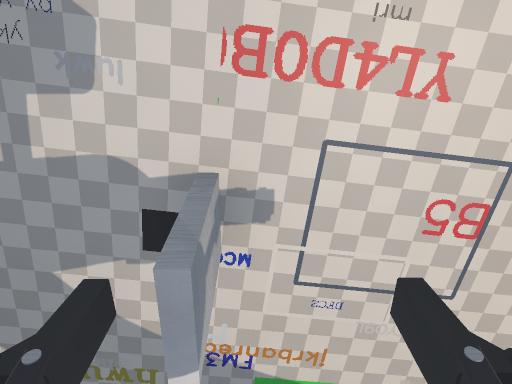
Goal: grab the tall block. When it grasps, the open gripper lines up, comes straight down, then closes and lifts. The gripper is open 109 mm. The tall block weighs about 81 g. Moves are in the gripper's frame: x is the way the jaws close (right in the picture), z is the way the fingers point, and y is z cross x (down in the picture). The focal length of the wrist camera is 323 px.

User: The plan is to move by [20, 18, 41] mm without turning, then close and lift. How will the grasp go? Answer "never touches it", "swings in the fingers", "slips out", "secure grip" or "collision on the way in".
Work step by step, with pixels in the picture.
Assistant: Open fingertips: [187, 270] and [393, 269]
Their height above the table: 63 mm
Way in: a finger hits the tall block at [164, 349].
Answer: collision on the way in

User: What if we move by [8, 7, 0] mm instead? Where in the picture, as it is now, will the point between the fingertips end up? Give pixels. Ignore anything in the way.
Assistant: [272, 310]

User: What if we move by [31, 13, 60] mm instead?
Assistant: [307, 242]

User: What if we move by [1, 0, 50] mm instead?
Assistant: [255, 231]

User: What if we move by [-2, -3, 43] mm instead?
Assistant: [249, 234]
